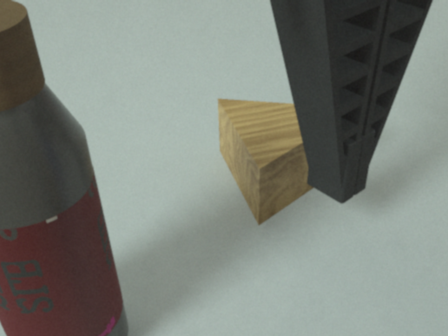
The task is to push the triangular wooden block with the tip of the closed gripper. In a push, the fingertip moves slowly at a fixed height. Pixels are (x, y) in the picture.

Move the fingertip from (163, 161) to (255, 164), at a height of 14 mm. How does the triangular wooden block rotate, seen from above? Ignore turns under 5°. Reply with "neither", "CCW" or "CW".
CCW
